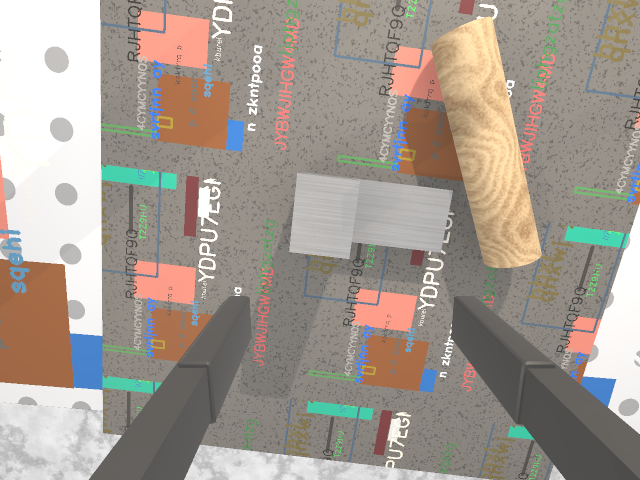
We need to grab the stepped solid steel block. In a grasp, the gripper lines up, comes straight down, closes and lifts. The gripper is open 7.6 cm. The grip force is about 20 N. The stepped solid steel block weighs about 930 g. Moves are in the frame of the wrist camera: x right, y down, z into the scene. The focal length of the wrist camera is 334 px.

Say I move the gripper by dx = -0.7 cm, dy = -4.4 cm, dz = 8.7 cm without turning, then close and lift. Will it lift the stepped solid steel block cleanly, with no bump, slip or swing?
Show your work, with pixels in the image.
Open fingertips: (268, 217) and (387, 216)
Their height above the table: 2.1 cm
Way in: clear.
The fingers overlap it by 3.8 cm from their tips.
Width at the pads: 3.4 cm
Once gripped, the pads press on it about 5° from head-on.
Weight: about 930 g
Center of mass: (348, 211), 1.7 cm horizontally from the middle of where it's gripped
The pads can hold that.
Answer: Yes.
